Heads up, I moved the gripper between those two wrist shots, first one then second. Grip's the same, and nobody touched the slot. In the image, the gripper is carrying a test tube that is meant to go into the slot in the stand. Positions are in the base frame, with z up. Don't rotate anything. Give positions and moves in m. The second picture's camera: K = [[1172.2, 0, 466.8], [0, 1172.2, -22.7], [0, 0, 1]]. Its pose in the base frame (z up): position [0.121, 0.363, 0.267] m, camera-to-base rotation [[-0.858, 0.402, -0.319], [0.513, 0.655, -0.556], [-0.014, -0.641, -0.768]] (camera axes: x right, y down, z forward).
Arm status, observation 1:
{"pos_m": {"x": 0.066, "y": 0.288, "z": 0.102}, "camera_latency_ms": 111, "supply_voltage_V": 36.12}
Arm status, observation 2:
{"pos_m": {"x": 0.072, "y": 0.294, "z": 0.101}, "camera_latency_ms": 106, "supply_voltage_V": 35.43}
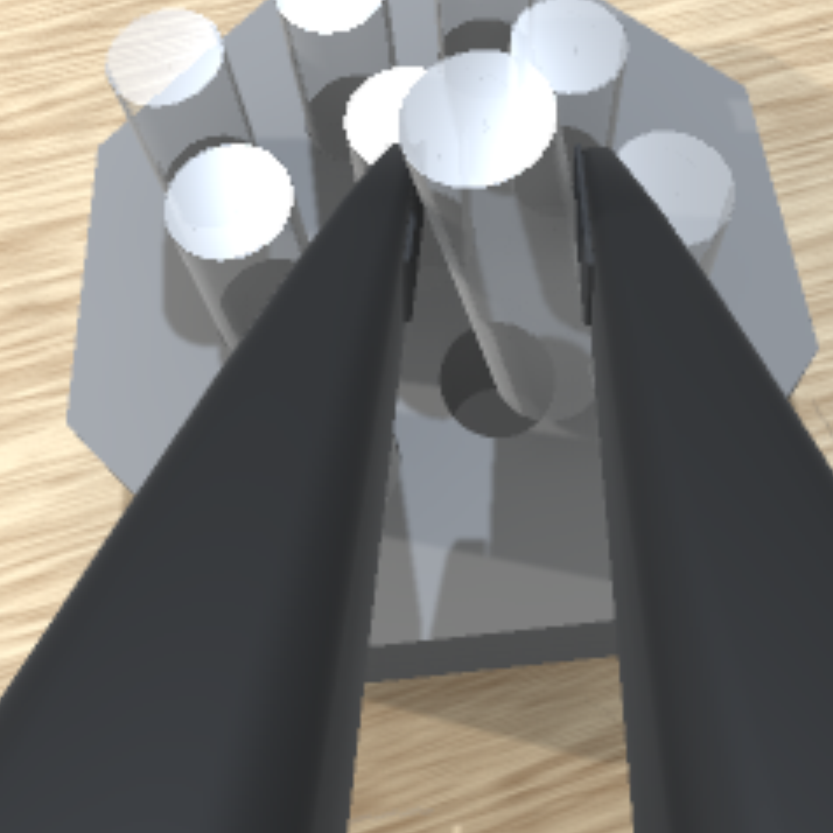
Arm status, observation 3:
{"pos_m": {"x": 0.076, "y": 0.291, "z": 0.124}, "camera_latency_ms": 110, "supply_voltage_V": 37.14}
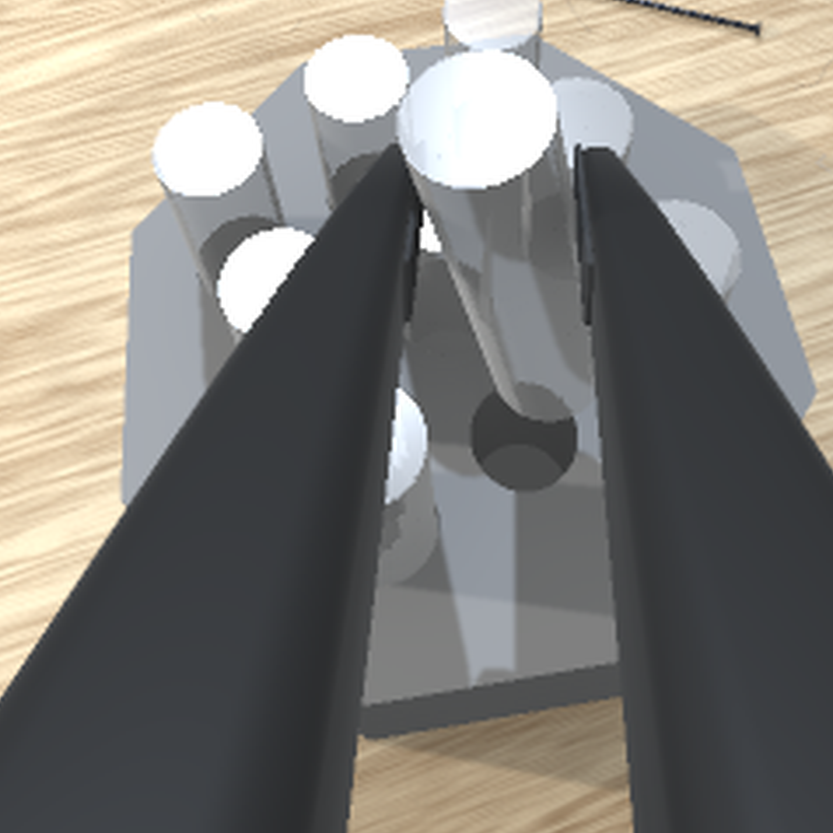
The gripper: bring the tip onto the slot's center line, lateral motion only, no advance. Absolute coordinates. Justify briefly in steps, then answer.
Now at {"x": 0.076, "y": 0.291, "z": 0.124}
Move by {"x": 0.005, "y": 0.000, "z": 0.000}
x: 0.076 + 0.005 = 0.081
y: 0.291 + 0.000 = 0.291
z: 0.124 + 0.000 = 0.124
Answer: {"x": 0.081, "y": 0.291, "z": 0.124}
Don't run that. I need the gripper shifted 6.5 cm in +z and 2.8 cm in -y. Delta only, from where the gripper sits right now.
{"x": 0.000, "y": -0.028, "z": 0.065}
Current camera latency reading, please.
110 ms
